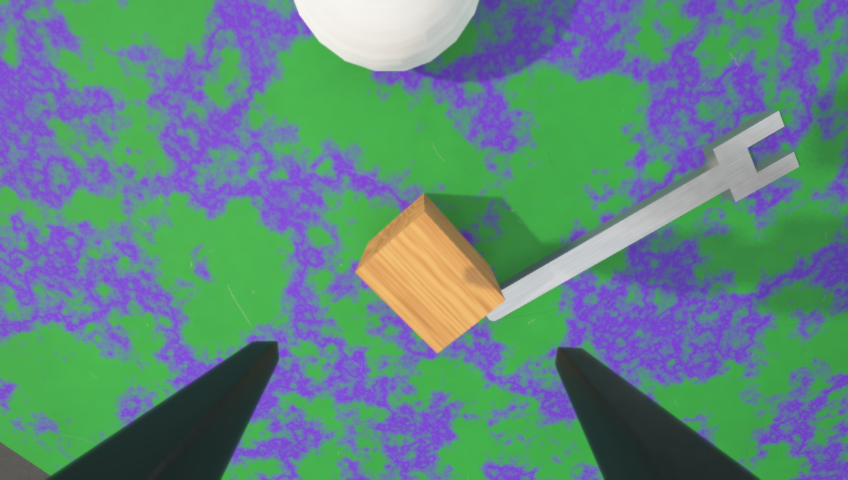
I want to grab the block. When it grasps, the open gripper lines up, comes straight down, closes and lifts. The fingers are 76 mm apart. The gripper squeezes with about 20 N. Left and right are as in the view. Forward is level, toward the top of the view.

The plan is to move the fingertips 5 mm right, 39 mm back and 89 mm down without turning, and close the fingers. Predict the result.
It slips out as the fingers close.
